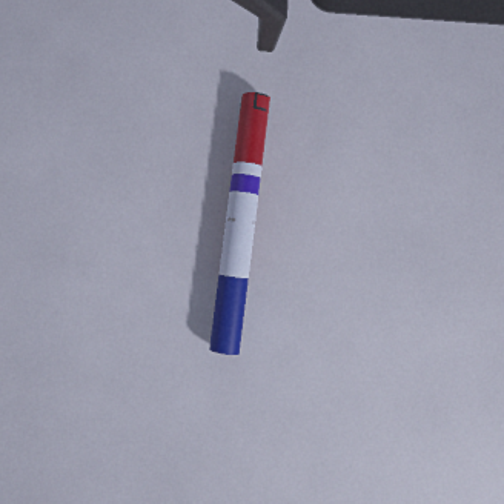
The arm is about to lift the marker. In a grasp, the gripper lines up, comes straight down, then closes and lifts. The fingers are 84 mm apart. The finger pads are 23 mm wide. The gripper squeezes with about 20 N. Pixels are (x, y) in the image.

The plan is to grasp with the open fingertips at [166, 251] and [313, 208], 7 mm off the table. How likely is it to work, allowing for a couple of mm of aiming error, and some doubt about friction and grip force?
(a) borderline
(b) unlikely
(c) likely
c
